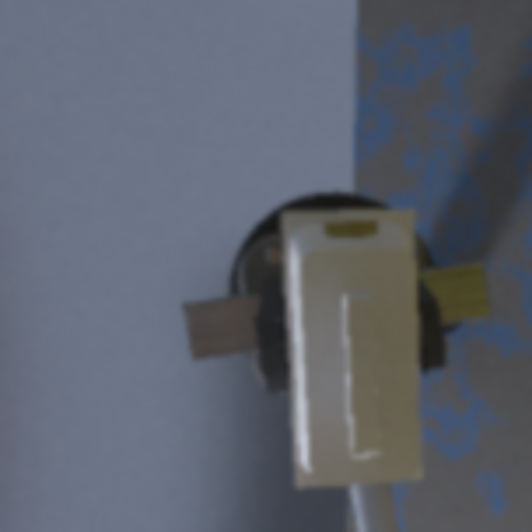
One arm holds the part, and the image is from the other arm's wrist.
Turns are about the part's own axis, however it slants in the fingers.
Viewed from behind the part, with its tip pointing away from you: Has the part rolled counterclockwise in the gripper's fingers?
yes
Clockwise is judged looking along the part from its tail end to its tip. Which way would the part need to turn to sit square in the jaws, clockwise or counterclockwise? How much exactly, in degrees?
6° clockwise
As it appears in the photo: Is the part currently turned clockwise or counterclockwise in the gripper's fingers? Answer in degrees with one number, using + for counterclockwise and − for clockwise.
-6
